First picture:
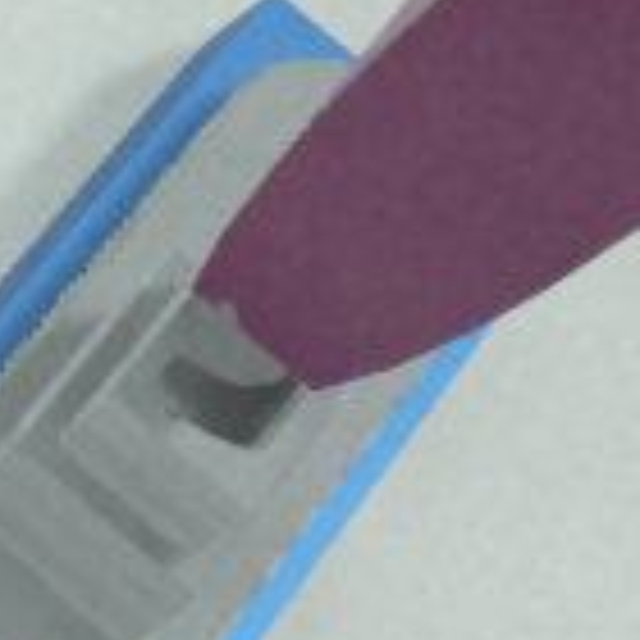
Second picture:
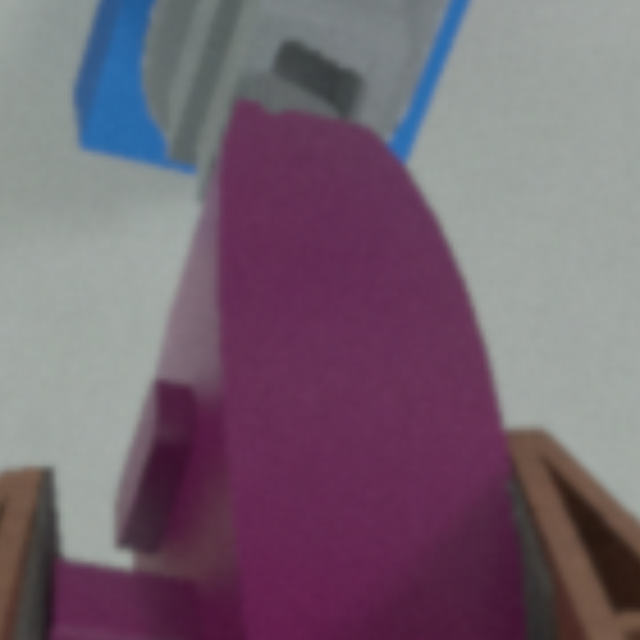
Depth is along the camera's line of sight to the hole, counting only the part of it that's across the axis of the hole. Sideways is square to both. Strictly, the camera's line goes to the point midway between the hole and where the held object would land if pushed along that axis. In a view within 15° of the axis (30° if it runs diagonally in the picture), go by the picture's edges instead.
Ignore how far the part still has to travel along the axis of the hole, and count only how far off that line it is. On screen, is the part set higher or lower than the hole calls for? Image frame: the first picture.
higher
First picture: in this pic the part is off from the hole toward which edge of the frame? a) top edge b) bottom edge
a
